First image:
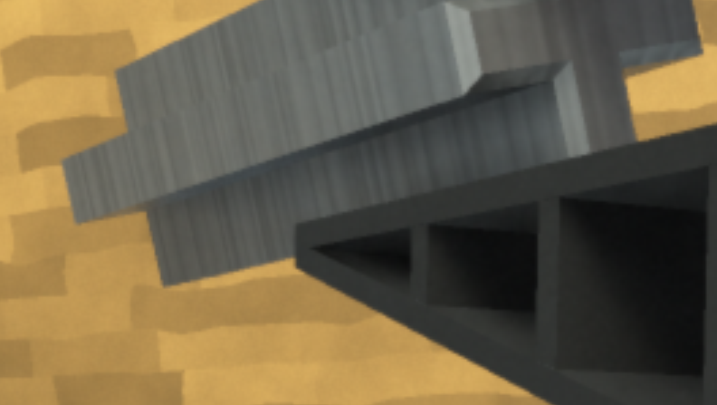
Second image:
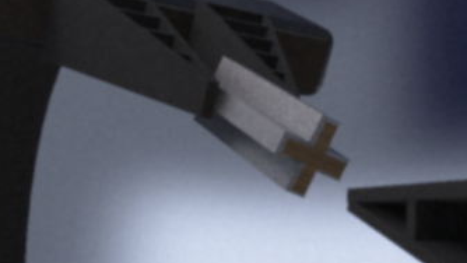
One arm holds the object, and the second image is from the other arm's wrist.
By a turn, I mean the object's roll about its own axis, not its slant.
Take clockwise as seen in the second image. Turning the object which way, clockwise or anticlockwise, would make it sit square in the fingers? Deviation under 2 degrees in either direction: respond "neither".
Anticlockwise
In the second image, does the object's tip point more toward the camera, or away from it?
Toward
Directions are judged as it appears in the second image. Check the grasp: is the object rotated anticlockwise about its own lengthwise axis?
No
